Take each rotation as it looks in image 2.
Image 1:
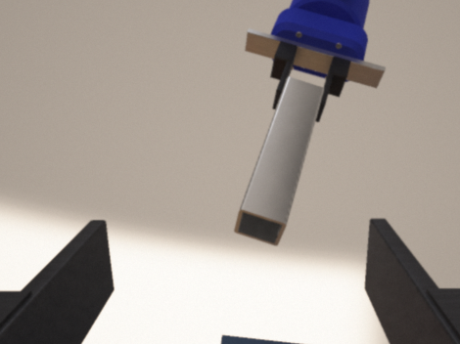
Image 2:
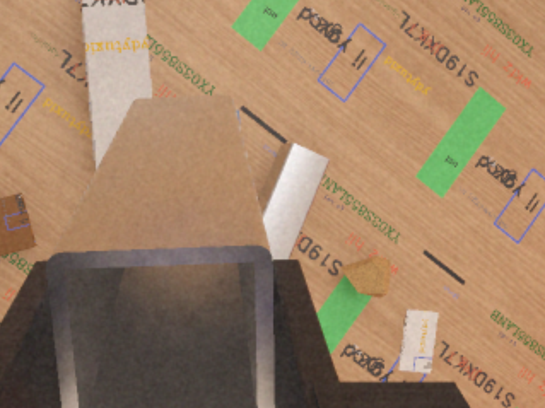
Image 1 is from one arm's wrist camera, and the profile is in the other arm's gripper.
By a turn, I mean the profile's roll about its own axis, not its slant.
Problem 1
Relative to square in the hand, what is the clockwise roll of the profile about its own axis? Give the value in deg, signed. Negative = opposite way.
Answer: -1.9

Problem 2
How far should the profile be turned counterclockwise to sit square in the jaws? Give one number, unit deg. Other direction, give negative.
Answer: -1.9

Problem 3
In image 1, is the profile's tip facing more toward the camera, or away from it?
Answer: Toward
